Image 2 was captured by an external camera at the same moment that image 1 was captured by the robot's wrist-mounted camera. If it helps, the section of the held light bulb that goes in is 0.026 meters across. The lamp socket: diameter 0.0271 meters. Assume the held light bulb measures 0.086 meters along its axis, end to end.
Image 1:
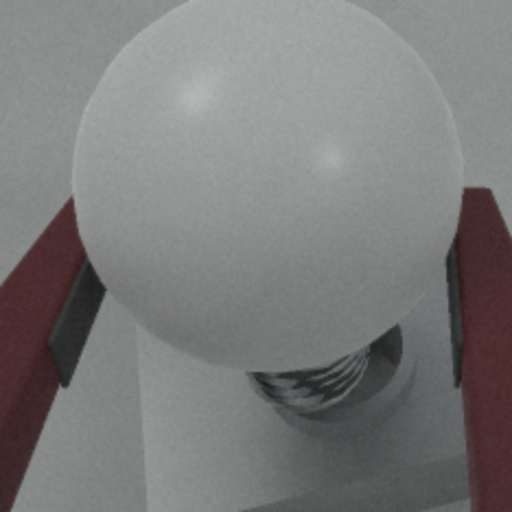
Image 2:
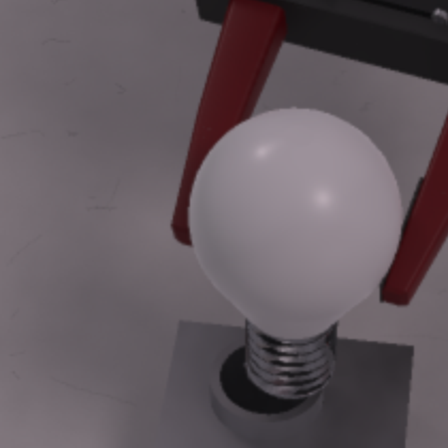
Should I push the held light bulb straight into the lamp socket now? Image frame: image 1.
No. Move the held light bulb 6.2 mm right and 2.1 mm away from the camera. Then push it straight in.
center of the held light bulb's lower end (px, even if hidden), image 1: [306, 353]
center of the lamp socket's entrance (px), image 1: [336, 344]
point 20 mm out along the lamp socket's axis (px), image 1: [329, 295]
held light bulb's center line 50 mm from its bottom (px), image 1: [279, 210]
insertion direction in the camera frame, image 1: [0.02, 0.63, 0.78]
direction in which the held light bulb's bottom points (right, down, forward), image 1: [0.00, 0.61, 0.79]
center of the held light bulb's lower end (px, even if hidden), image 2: [289, 367]
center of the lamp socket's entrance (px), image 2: [267, 377]
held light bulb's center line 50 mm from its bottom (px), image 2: [294, 240]
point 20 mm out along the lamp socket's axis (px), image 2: [268, 331]
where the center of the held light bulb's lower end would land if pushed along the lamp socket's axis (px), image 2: [289, 374]
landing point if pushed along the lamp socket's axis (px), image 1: [307, 360]

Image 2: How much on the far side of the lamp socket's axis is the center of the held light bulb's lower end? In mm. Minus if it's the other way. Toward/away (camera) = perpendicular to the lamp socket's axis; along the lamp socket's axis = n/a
1.4

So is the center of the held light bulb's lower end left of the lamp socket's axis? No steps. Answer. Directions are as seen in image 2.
no

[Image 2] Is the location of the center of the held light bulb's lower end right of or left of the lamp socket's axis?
right
